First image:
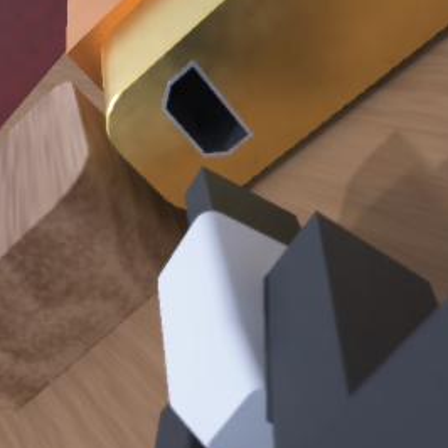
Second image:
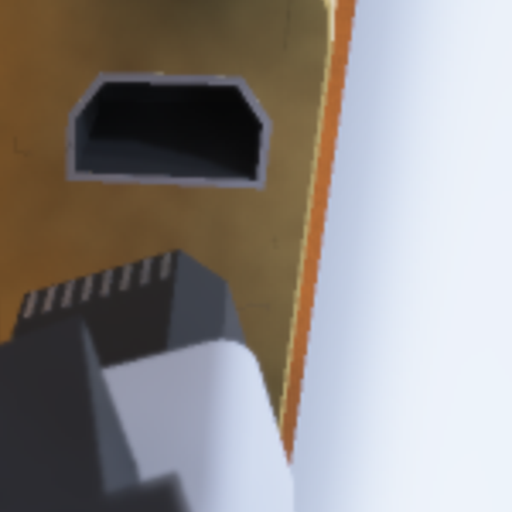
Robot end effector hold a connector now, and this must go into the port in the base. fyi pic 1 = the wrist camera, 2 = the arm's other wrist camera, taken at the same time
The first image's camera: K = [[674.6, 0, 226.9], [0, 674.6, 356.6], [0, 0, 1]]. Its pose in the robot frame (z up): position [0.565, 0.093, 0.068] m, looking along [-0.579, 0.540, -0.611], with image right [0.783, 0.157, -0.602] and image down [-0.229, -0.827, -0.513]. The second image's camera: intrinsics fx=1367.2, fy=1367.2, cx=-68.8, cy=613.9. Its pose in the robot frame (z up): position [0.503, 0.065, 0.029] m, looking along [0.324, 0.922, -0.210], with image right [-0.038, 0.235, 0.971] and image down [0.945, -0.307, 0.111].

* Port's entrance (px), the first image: [203, 116]
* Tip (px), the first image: [235, 213]
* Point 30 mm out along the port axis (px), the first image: [231, 200]
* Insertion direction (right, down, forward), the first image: [-0.16, -0.67, 0.72]
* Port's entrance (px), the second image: [167, 130]
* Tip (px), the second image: [118, 320]
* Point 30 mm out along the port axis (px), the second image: [123, 294]
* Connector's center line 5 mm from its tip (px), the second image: [111, 356]
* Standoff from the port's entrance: 33.8 mm
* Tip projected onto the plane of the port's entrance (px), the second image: [168, 130]
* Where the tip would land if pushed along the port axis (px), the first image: [203, 116]
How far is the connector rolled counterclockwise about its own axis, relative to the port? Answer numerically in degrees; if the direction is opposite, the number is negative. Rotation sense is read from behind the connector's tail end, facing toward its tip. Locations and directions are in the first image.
+20
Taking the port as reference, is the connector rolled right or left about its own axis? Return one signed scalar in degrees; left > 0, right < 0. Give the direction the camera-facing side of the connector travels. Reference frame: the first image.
+20
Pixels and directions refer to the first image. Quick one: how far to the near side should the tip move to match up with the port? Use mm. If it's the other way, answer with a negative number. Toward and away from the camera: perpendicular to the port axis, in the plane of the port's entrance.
-0.1
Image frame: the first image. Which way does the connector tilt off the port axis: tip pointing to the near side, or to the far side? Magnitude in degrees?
Far side, 2°
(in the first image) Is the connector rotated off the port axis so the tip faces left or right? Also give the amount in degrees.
Right, 1°
